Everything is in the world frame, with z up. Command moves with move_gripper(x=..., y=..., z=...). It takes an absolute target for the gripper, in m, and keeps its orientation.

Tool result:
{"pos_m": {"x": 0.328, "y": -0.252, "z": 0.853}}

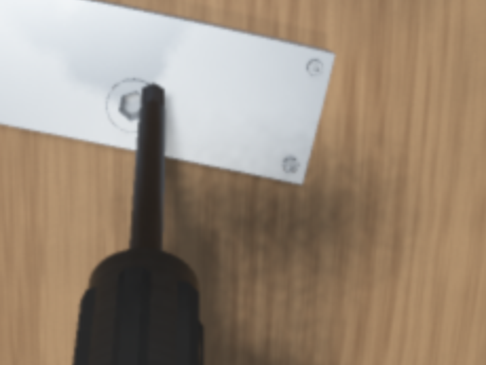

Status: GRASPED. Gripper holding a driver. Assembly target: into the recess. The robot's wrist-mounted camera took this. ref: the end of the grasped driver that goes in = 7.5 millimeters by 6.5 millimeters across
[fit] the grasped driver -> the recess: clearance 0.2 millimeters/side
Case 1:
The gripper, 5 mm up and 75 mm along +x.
move_gripper(x=0.403, y=-0.252, z=0.858)
